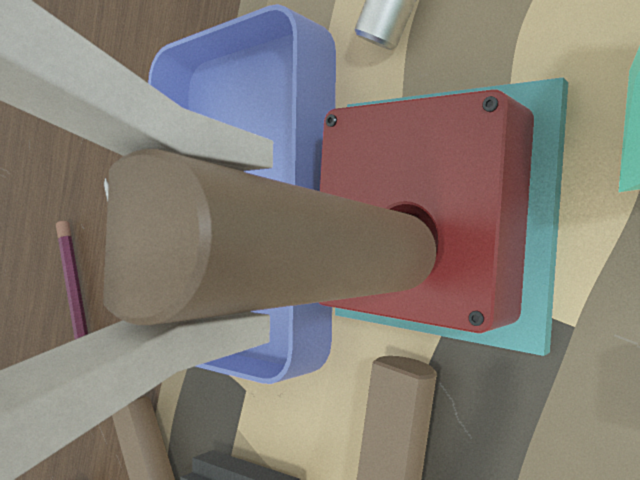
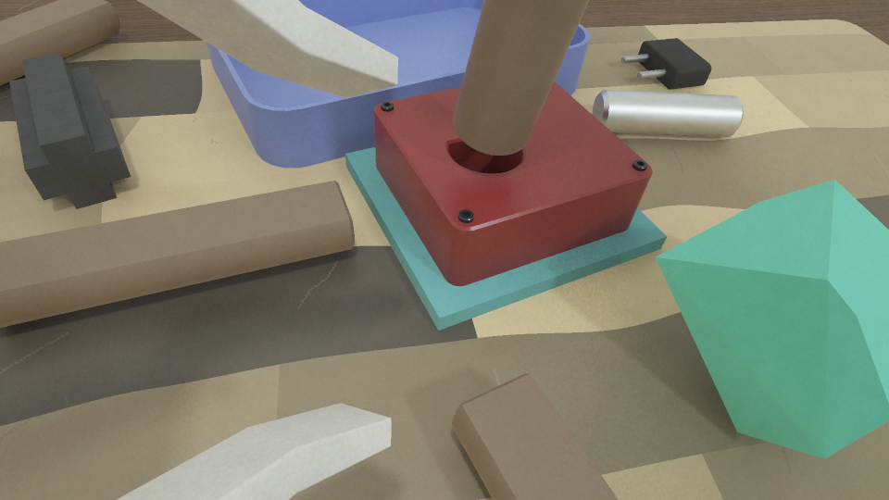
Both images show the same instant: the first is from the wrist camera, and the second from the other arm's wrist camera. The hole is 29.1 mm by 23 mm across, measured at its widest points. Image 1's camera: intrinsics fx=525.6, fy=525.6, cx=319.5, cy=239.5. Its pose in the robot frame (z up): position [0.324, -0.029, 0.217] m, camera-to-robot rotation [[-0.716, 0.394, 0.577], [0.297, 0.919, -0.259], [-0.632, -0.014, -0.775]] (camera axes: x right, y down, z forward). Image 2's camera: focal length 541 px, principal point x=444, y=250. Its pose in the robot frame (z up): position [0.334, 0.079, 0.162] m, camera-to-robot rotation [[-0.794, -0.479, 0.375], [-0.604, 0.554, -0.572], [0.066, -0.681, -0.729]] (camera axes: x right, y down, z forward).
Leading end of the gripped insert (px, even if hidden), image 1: x=398, y=252
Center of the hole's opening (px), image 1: x=403, y=240
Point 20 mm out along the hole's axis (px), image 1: x=374, y=240
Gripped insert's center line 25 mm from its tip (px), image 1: x=372, y=250
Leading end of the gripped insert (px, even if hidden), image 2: x=490, y=128
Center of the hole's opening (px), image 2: x=486, y=147
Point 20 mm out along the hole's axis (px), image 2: x=492, y=102
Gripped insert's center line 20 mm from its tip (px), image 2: x=506, y=84
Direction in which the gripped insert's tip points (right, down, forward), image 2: [-0.18, 0.55, 0.82]
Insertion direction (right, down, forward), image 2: [-0.07, 0.68, 0.73]
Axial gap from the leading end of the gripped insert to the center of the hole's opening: 14.0 mm
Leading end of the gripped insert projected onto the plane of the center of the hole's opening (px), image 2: x=485, y=160
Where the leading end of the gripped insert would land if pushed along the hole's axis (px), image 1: x=417, y=252

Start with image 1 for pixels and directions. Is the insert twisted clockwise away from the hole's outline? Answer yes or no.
No

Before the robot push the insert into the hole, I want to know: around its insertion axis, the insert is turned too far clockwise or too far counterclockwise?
Too far counterclockwise

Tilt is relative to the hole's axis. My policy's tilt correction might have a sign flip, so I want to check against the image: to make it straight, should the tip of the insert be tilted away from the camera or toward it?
The tip should be tilted toward the camera.

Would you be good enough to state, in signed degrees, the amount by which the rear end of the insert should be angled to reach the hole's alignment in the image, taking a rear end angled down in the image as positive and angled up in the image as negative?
+2°

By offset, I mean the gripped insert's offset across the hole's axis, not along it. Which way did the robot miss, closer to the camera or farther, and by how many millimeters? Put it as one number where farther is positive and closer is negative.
-6.4 mm

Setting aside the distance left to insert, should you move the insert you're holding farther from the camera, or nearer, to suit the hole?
Farther
